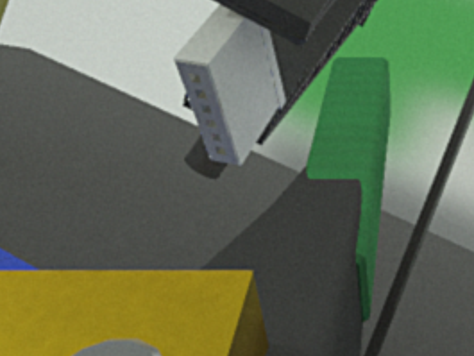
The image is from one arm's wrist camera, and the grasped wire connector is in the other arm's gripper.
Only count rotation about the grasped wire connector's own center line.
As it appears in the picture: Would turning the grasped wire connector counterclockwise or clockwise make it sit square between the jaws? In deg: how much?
clockwise, 26°
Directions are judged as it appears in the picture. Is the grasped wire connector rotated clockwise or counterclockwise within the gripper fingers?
counterclockwise
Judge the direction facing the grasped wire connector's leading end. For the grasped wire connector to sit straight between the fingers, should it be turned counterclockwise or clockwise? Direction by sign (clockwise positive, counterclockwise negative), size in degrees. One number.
26
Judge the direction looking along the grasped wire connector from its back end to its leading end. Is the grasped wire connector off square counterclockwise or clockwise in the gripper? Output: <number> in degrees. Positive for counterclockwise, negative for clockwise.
-26
